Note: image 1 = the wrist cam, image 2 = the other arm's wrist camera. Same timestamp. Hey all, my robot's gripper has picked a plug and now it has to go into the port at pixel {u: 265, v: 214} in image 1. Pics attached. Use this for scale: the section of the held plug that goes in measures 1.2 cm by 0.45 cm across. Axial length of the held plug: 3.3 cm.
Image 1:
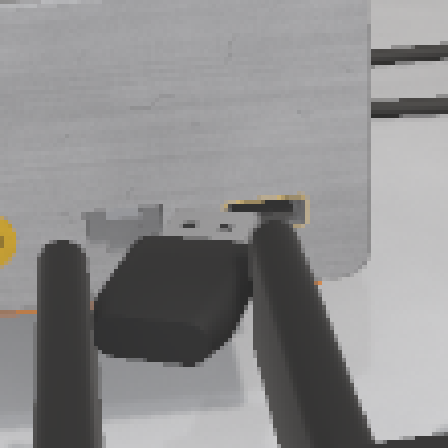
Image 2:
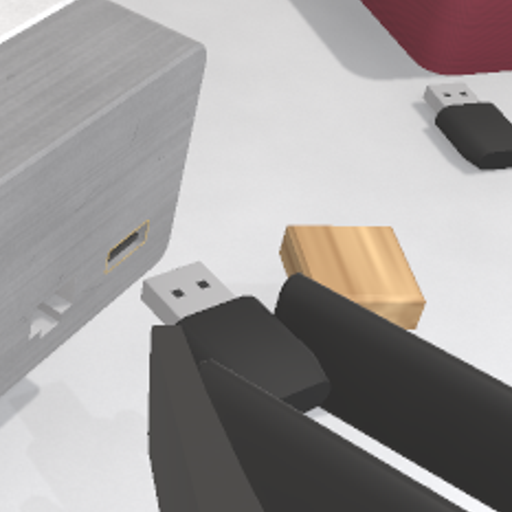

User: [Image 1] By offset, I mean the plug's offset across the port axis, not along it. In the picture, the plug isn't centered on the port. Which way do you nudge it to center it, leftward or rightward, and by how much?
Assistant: Rightward, 7.1 mm
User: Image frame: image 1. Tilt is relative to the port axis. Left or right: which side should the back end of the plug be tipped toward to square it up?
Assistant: Right
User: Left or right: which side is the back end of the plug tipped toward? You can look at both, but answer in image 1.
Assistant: Left
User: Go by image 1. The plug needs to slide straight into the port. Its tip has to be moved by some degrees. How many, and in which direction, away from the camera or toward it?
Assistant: 7 degrees, toward the camera.
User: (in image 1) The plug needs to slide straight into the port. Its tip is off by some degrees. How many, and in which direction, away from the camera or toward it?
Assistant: 7 degrees, away from the camera.
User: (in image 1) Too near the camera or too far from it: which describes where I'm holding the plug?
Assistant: Too near the camera.
